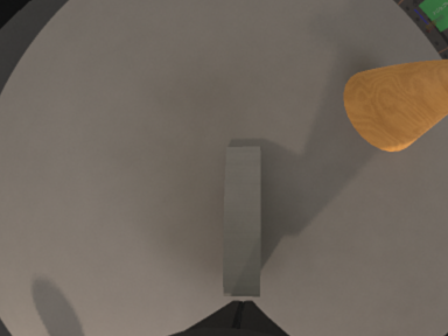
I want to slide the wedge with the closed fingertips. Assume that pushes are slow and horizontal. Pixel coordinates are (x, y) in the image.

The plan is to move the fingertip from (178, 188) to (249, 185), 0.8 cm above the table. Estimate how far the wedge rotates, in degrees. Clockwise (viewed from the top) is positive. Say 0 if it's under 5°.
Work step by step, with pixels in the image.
In the image, it goes mostly right.
The center of mass is at (243, 234).
The push's line passes above the center of mass.
Pushing right, above the center of mass, turns it clockwise.
Answer: 29
